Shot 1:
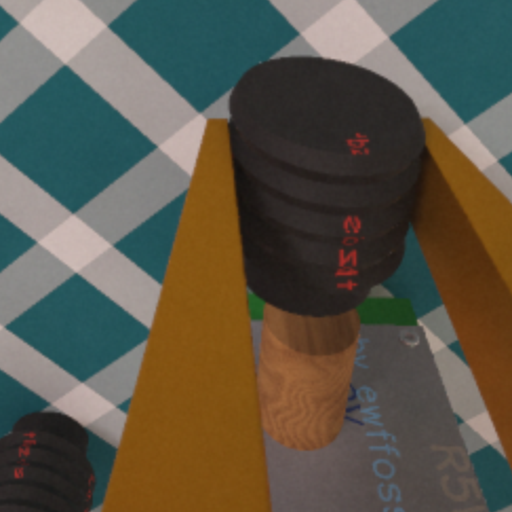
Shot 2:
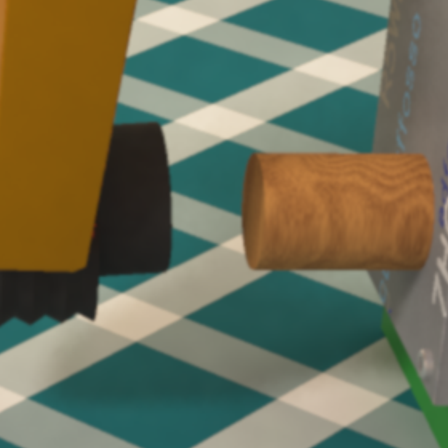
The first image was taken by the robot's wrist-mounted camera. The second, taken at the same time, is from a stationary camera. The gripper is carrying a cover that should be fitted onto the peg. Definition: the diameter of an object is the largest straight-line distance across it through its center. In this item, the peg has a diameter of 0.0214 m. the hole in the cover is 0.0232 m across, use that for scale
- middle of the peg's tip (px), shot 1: [311, 315]
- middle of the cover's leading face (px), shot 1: [304, 269]
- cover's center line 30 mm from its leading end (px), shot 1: [319, 141]
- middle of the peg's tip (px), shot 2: [253, 211]
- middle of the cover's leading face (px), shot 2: [162, 197]
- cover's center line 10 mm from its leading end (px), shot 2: [107, 200]
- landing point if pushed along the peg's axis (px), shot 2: [259, 197]
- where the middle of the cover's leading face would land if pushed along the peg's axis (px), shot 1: [296, 331]
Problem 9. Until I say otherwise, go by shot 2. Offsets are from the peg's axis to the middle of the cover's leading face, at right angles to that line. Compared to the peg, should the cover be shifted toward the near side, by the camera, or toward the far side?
Toward the far side, 5 mm.
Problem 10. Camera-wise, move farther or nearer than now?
Farther
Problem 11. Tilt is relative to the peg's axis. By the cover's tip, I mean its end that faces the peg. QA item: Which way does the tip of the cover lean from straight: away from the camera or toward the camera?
The tip leans 2° toward the camera.
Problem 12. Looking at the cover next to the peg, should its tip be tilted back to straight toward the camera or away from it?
Its tip should be tilted back away from the camera.
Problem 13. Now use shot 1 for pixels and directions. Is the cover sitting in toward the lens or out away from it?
in
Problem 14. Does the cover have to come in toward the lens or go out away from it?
out
